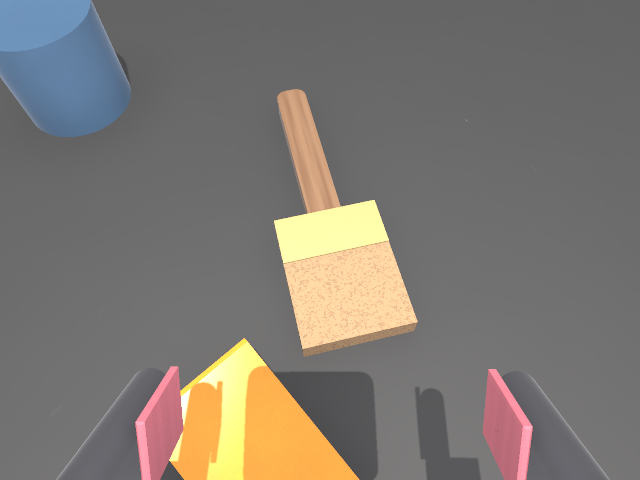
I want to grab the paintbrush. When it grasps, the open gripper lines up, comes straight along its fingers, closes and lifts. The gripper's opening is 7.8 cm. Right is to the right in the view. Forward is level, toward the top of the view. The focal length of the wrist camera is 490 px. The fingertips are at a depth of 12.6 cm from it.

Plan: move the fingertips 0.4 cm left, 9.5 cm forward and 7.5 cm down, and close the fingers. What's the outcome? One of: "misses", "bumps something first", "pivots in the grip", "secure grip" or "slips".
misses

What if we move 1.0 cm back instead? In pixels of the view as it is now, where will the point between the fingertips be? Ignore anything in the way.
(332, 439)

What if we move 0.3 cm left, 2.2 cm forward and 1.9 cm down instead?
(321, 342)

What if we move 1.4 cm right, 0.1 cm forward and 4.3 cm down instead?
(374, 426)

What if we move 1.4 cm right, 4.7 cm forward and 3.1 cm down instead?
(370, 284)

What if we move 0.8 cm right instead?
(362, 399)

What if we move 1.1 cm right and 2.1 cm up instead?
(380, 377)

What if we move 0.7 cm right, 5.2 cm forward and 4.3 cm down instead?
(348, 286)

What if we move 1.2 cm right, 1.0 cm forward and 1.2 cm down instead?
(373, 371)
